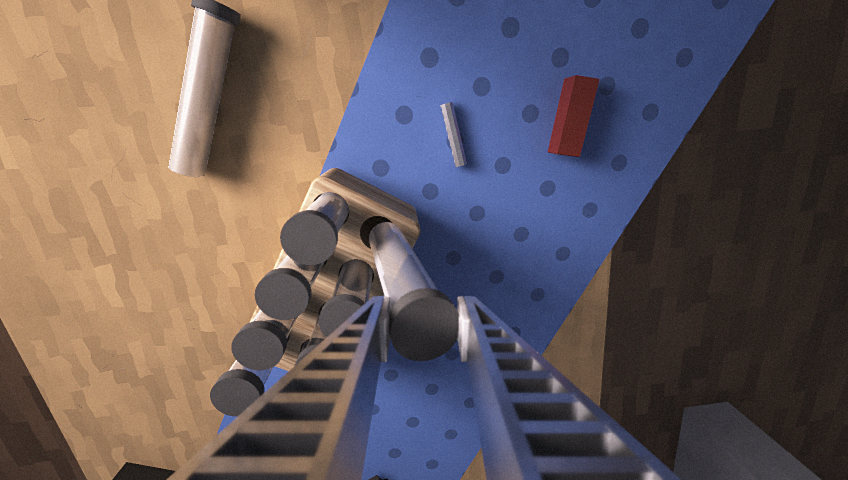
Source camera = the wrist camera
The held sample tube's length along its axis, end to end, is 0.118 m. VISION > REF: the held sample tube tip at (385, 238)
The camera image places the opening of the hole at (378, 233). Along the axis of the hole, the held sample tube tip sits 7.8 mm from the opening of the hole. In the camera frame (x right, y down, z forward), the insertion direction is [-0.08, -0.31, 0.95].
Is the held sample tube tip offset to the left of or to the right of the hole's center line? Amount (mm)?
Right, 6 mm
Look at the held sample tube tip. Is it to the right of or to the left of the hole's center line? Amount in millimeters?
Right, 6 mm
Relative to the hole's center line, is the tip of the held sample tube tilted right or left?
Left
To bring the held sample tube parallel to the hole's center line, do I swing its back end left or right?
Left
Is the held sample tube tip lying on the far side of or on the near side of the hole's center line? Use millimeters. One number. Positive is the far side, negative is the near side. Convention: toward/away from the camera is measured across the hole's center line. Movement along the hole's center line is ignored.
0
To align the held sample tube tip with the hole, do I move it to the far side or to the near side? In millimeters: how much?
0 mm
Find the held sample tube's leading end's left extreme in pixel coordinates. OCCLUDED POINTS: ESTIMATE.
(370, 236)
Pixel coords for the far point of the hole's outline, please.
(376, 250)
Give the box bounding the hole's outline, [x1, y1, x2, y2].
[359, 215, 396, 250]
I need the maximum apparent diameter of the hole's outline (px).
36 px
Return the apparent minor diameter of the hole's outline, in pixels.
34 px
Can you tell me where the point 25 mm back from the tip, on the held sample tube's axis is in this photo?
(391, 249)
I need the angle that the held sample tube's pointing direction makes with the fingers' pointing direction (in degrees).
14°
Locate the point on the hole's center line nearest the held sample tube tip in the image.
(377, 236)
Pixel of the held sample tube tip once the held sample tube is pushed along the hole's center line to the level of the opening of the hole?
(386, 234)
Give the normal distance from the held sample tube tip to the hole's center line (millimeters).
6 mm
